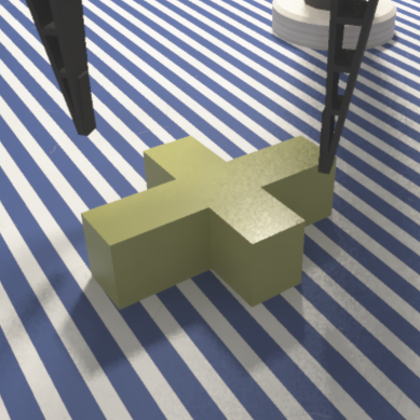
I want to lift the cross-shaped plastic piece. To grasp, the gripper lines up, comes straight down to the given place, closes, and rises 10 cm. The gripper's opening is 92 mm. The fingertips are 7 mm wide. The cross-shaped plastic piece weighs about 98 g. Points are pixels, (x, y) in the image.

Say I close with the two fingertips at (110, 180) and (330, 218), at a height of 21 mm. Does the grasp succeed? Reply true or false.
true
